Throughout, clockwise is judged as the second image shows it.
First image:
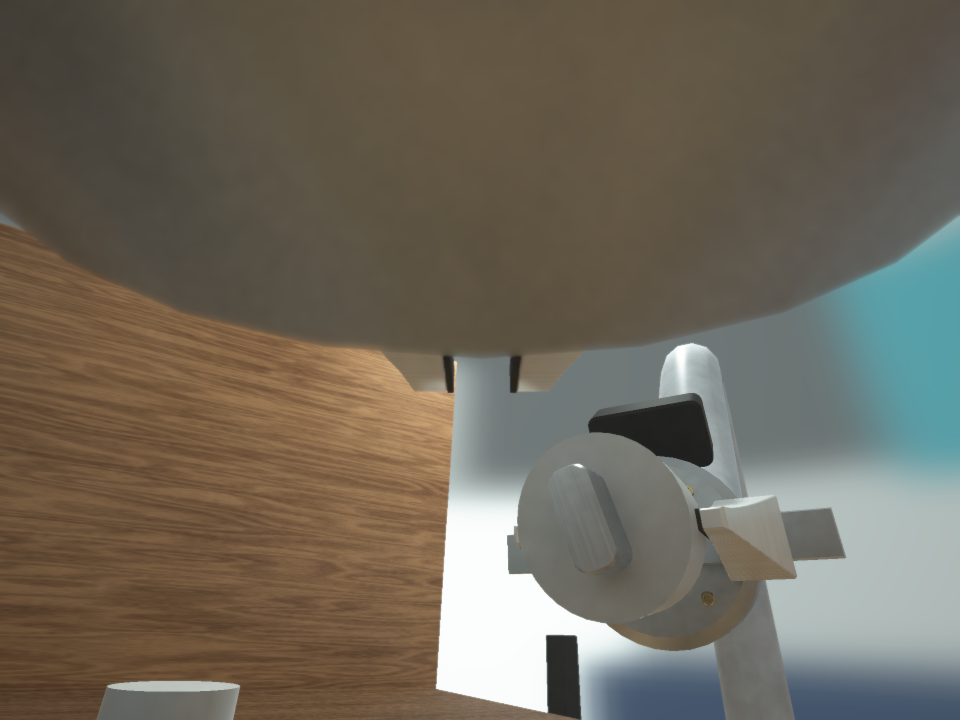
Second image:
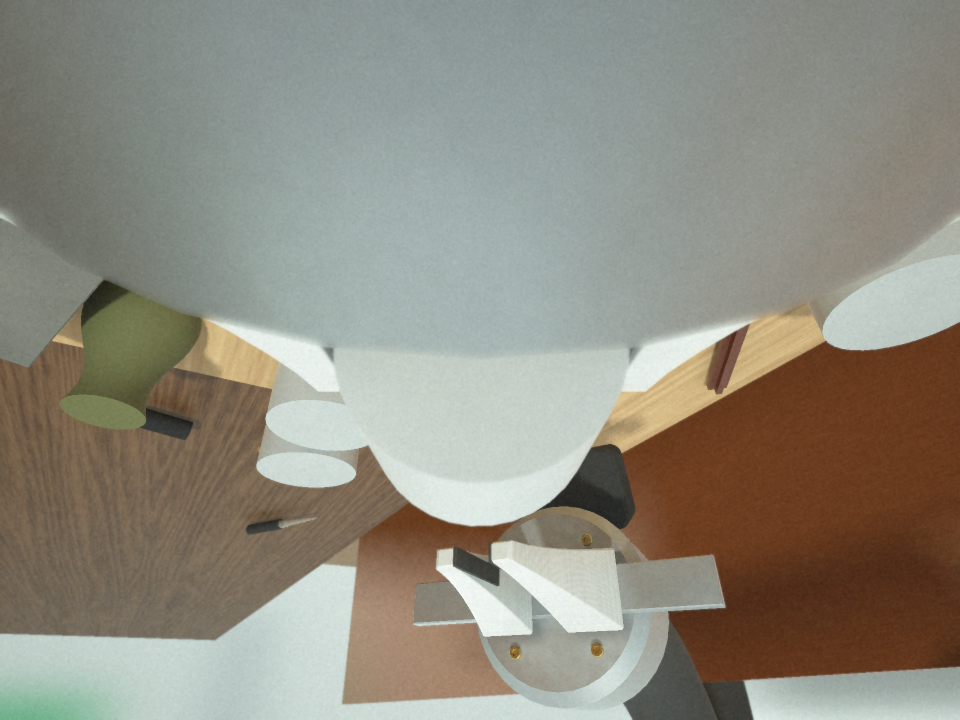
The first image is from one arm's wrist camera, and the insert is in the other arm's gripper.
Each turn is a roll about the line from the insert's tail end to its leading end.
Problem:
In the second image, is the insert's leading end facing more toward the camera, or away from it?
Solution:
away
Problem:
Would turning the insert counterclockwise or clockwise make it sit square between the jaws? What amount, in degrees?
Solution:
15 degrees counterclockwise
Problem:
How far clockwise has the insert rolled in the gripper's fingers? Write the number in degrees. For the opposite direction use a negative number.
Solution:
15
